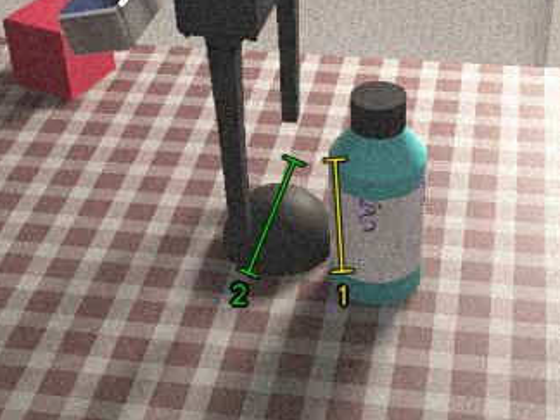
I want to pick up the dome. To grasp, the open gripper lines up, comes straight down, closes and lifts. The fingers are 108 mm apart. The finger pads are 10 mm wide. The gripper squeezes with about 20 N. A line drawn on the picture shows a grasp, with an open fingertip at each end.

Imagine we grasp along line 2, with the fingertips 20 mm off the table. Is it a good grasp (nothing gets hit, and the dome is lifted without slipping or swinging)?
No
